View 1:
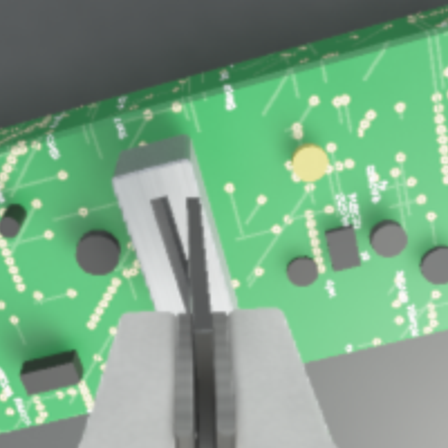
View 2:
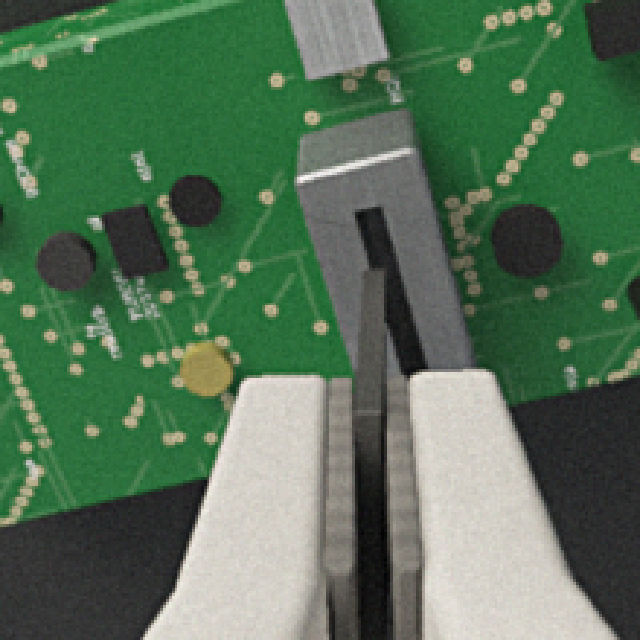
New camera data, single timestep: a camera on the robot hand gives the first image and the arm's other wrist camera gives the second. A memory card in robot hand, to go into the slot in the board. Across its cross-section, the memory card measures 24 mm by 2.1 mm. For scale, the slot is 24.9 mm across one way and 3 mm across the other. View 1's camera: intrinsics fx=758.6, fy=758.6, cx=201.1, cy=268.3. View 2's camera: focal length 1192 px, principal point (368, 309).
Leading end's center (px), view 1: (195, 267)
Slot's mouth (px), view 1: (180, 266)
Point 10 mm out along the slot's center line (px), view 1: (179, 295)
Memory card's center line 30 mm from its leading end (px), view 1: (205, 401)
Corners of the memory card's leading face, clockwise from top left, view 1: (185, 196), (200, 196), (203, 330), (190, 330)
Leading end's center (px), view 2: (376, 382)
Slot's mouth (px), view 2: (398, 315)
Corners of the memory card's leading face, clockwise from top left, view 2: (363, 269), (384, 268), (389, 488), (369, 489)
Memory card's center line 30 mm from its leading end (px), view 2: (371, 542)
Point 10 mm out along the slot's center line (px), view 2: (402, 362)
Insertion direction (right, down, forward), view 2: [-0.01, -0.44, 0.90]
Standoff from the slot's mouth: 7.7 mm
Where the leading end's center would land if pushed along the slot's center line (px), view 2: (375, 346)
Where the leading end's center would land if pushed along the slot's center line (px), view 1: (194, 246)

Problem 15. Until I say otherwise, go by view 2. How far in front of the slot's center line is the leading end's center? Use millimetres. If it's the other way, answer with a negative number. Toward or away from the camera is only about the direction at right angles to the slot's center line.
-3.5

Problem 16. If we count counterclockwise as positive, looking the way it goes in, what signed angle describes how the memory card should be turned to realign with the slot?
14°

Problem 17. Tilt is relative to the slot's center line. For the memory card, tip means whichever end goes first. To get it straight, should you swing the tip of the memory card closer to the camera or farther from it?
closer
